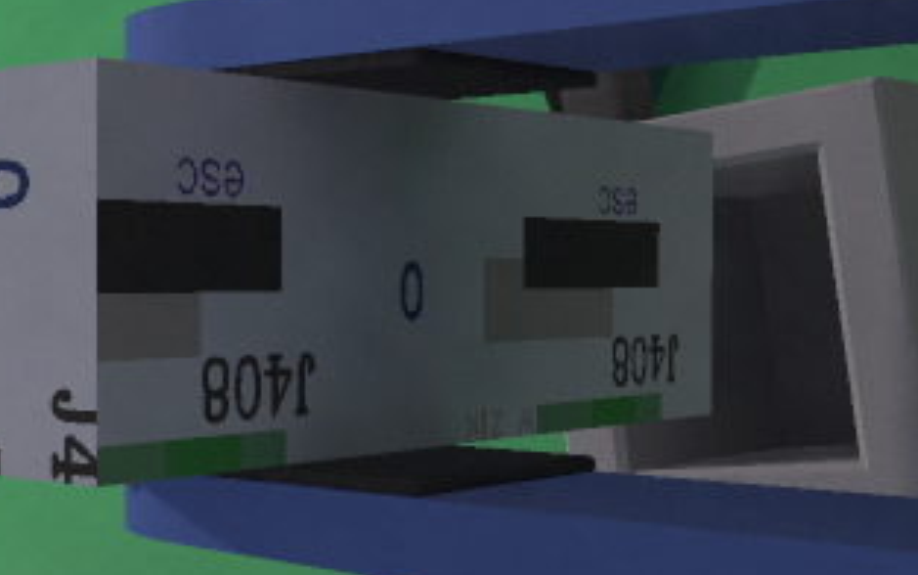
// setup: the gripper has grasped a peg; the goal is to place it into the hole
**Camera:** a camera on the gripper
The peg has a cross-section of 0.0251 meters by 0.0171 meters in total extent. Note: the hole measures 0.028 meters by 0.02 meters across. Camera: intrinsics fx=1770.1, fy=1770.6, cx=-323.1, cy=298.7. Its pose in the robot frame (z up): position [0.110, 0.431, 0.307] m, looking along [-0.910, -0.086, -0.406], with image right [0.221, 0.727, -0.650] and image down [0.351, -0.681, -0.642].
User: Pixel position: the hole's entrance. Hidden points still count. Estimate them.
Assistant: (716, 317)
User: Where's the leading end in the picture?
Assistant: (612, 273)
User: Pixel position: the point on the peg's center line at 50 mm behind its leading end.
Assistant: (312, 273)
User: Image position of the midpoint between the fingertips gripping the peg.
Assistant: (161, 273)
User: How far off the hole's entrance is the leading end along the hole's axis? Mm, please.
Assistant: 10 mm
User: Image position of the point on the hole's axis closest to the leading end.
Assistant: (668, 319)
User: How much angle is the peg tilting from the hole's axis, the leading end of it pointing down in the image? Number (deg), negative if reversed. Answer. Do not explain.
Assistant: 0
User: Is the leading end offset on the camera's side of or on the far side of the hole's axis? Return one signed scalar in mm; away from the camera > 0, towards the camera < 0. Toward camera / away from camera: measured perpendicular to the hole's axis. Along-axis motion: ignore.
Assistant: 5
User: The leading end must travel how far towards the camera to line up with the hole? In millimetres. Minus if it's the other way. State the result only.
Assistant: 5
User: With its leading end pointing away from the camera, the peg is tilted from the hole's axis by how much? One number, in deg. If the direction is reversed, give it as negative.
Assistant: 1
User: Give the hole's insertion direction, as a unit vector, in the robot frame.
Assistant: [-0.38, 0.53, -0.76]
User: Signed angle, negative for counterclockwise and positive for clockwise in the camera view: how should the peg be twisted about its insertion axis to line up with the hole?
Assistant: -7°
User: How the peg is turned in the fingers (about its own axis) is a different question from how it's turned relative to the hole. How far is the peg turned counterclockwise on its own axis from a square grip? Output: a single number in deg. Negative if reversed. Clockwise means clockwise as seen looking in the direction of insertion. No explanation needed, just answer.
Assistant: 0
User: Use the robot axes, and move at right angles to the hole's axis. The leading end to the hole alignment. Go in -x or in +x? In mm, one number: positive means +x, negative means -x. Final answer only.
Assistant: 6
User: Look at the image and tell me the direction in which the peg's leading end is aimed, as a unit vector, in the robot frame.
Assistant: [-0.40, 0.52, -0.76]
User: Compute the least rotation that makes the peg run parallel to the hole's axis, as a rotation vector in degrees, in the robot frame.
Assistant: [0, -1, -1]
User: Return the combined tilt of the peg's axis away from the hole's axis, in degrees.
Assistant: 1 degree
